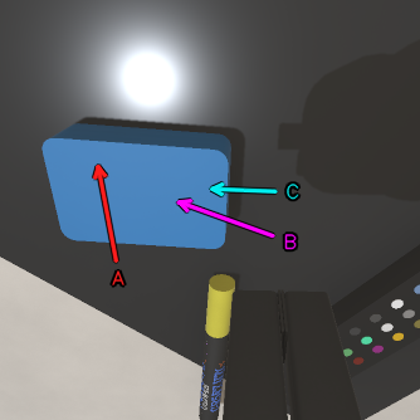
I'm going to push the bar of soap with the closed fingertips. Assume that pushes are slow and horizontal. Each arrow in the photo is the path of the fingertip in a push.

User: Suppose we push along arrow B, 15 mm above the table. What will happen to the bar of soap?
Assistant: It slides along with almost no turn.
